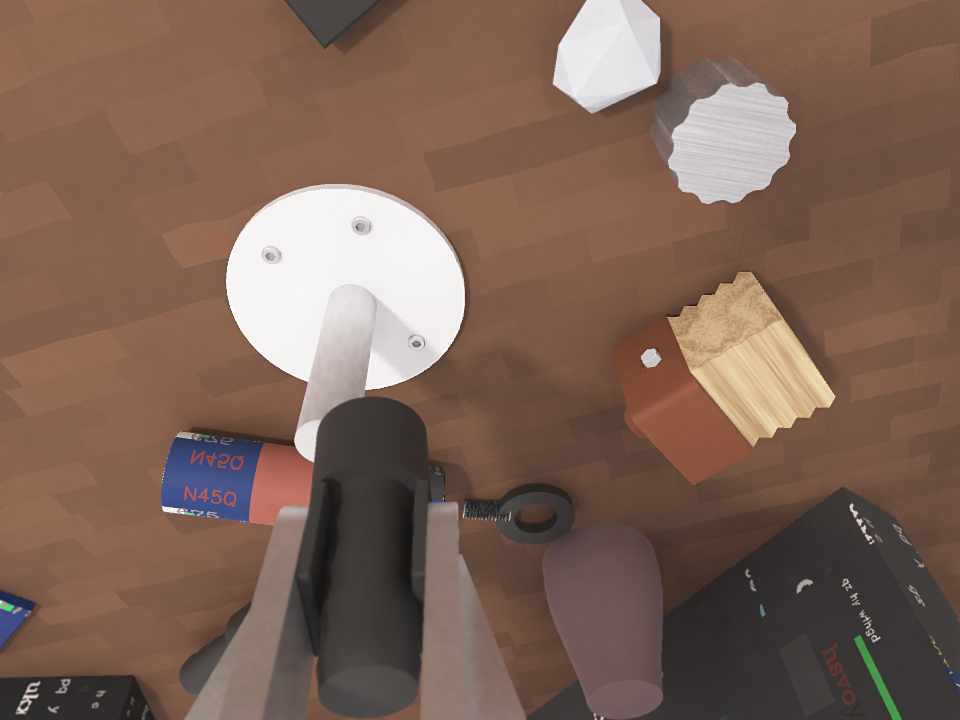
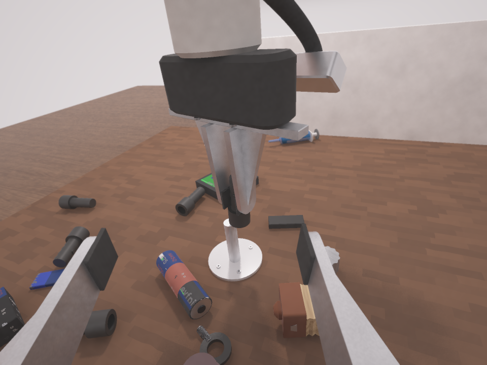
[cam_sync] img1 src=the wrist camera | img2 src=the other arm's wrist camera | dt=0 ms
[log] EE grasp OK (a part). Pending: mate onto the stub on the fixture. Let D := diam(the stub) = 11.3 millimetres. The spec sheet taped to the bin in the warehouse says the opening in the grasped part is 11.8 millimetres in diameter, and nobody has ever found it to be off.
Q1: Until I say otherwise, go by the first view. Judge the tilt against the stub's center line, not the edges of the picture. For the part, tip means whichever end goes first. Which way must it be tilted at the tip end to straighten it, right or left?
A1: right
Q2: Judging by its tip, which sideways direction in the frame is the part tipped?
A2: Left
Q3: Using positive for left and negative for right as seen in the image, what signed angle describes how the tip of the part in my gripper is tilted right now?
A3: 4°
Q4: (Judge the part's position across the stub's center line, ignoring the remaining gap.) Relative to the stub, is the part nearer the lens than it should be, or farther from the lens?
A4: Nearer
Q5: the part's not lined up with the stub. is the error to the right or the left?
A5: to the right
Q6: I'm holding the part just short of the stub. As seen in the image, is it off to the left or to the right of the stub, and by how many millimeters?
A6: To the right, 8 mm
